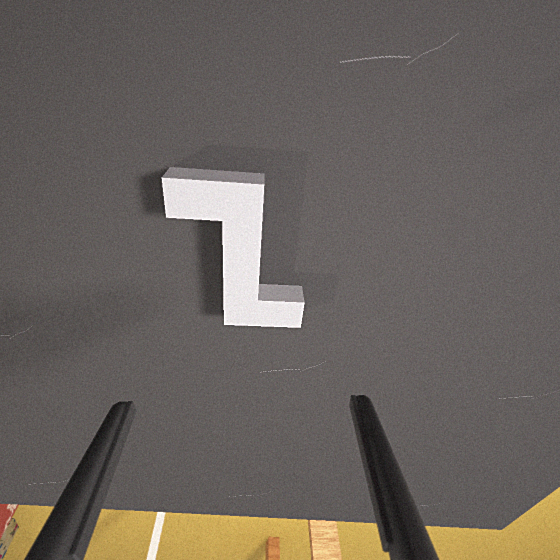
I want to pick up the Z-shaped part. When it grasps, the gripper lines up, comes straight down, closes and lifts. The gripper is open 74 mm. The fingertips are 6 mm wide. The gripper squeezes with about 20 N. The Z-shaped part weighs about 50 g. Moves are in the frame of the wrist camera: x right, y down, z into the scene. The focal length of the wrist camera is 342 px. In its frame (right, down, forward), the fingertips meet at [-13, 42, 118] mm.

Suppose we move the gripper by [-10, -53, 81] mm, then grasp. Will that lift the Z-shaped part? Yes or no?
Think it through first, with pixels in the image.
Open fingertips: [177, 262] and [304, 260]
Their height above the table: 12 mm
Way in: clear.
The fingers overlap it by 6 mm from their tips.
Width at the pads: 20 mm
Once gripped, the pads press on it head-on.
Weight: about 50 g
Center of mass: [242, 255], 2 mm horizontally from the middle of where it's gripped
The pads can hold that.
Answer: Yes

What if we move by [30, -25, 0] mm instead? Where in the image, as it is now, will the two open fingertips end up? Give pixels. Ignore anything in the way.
[224, 333] and [437, 328]

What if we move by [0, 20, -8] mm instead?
[124, 475] and [354, 468]
